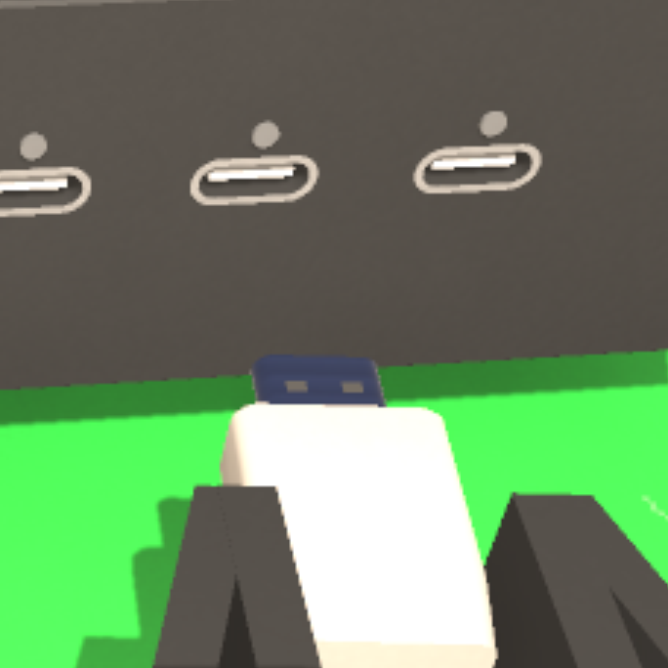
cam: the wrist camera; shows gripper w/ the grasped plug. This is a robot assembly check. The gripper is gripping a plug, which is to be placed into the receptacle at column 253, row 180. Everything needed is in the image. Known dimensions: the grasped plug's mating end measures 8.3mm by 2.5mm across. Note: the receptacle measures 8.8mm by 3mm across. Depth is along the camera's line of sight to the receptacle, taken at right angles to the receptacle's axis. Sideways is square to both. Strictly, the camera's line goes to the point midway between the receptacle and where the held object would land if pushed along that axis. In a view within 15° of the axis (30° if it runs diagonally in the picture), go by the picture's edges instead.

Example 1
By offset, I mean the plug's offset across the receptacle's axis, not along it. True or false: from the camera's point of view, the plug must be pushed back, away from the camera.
True
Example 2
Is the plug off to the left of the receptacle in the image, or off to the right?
It's off to the left.
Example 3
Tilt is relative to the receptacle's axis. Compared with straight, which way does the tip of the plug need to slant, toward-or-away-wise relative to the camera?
Toward the camera
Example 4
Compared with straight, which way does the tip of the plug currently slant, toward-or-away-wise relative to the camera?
Away from the camera
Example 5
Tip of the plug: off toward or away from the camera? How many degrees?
Away, 4°
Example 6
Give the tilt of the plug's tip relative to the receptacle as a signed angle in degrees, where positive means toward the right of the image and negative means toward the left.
+7°
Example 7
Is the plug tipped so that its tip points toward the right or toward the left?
Its tip points toward the right.
